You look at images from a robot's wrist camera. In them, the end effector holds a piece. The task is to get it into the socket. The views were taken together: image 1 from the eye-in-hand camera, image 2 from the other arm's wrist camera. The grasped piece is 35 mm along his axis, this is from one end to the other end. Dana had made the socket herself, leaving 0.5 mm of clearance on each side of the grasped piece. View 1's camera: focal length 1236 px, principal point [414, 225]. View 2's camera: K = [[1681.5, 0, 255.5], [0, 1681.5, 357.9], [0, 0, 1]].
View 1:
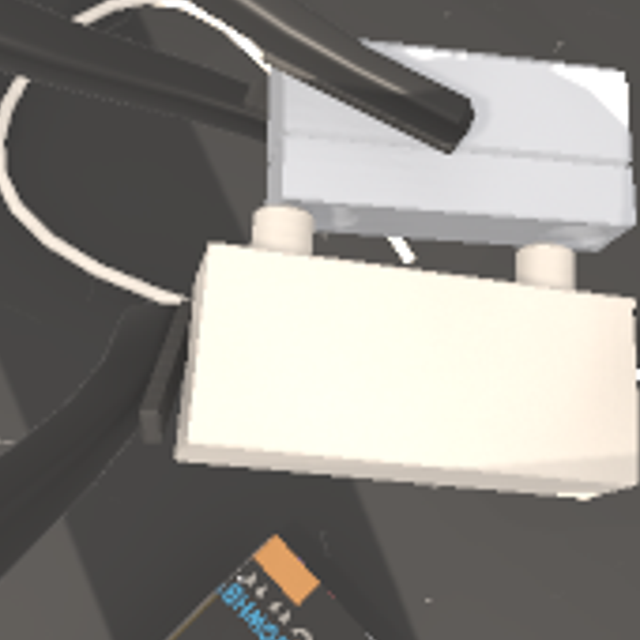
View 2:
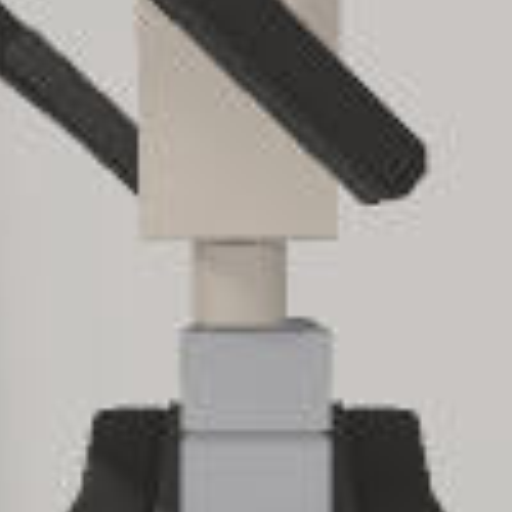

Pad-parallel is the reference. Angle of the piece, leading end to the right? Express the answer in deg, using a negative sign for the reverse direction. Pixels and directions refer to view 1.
+3.5
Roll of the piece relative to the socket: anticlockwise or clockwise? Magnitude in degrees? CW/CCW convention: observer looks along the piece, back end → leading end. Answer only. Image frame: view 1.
Anticlockwise, 0.5°
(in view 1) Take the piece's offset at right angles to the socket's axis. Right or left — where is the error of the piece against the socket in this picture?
Left
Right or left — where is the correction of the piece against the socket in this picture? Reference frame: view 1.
Right
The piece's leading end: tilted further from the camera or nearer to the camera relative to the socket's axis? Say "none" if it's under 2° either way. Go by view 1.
none
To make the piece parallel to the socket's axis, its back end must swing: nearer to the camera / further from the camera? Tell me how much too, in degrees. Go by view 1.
Further, 1.4°
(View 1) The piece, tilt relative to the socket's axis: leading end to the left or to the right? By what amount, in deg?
Right, 3.9°
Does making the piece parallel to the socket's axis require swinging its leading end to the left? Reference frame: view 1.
Yes
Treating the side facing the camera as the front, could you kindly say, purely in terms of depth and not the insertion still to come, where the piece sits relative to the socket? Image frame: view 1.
In front of it
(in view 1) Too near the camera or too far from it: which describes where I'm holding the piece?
Too near the camera.
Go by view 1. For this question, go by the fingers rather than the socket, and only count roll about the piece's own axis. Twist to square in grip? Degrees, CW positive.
-15.6°
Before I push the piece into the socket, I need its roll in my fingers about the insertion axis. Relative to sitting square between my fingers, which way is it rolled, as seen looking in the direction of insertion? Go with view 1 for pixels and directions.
Clockwise
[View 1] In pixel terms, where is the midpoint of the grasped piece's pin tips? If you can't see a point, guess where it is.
[418, 232]
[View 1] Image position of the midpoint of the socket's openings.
[451, 227]
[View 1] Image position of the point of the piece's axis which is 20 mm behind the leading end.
[411, 366]
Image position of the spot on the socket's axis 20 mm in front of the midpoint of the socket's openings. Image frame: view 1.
[455, 358]
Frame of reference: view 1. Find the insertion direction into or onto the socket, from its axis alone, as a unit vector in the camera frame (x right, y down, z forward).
[-0.01, -0.95, 0.31]
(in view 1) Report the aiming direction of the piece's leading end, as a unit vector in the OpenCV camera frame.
[0.05, -0.94, 0.33]
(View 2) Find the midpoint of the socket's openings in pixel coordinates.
[255, 322]
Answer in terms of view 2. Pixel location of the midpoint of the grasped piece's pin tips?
[239, 306]
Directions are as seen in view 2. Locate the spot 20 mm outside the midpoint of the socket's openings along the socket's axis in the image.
[255, 138]
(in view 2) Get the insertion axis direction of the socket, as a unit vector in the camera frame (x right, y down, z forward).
[0.00, 1.00, 0.04]
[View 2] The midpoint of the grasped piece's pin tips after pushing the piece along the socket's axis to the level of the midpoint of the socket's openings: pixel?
[239, 324]
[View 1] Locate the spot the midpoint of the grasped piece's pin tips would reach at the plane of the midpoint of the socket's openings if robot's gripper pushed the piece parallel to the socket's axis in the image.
[418, 220]
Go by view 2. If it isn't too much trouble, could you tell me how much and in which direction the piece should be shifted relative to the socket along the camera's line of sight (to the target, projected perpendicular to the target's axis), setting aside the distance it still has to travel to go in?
5.8 mm away from the camera
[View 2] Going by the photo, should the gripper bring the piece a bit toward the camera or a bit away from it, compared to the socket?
A bit away from the camera, 5.8 mm.
